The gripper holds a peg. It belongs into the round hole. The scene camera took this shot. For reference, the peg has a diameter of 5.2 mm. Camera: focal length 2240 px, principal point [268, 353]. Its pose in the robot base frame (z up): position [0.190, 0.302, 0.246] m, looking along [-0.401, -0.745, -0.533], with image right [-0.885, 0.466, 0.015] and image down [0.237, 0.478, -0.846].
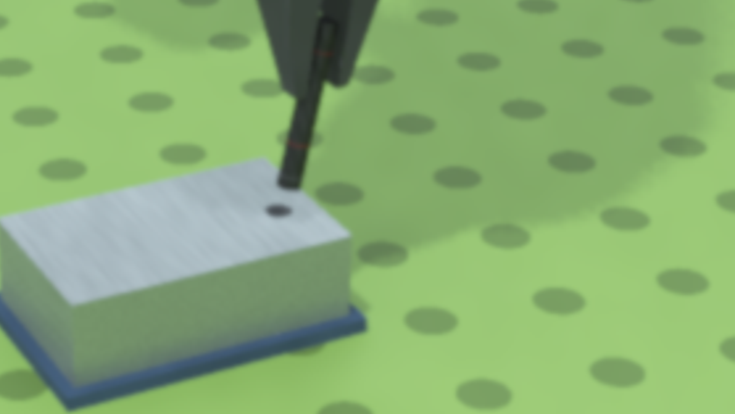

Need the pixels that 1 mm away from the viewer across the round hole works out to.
2.3
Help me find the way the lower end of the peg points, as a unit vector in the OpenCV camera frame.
[-0.21, 0.89, 0.40]
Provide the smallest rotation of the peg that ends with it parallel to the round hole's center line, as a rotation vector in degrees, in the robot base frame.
[-2, 14, 0]
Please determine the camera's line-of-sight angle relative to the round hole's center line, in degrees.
61
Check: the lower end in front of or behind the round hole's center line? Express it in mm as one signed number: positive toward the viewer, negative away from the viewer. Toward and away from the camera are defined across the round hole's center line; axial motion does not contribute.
6
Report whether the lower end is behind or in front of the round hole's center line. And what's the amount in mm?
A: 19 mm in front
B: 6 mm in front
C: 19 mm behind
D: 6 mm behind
B
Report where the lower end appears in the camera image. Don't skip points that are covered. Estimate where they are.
[288, 186]
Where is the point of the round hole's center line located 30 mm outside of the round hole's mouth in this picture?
[281, 79]
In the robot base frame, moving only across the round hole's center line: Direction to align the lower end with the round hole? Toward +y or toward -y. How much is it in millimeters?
6 mm -y
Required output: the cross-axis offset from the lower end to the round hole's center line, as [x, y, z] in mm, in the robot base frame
[-1.2, -6.2, 0.0]
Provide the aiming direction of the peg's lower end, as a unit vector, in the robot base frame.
[0.24, 0.03, -0.97]
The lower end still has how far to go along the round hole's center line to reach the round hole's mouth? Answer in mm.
9 mm
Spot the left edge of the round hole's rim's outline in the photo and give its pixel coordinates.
[264, 210]
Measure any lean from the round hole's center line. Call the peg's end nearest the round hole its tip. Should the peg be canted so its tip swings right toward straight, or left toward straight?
Right
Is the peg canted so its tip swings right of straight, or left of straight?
Left
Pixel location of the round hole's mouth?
[278, 210]
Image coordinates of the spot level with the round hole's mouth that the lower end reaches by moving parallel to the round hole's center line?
[287, 225]
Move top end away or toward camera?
toward
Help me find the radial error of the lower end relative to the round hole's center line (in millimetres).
6
